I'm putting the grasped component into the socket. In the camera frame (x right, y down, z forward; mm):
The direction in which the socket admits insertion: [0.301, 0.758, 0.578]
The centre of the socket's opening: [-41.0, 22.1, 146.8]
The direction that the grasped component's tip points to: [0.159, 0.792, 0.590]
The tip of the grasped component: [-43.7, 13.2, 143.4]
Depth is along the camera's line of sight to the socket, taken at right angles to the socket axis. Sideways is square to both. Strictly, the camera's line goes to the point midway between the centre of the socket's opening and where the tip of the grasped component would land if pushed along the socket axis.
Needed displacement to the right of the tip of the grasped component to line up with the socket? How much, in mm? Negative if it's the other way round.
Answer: -2

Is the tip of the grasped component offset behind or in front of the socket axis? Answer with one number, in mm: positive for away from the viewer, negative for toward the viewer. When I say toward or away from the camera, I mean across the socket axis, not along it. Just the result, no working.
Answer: 2

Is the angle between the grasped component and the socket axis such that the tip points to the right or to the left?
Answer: Left
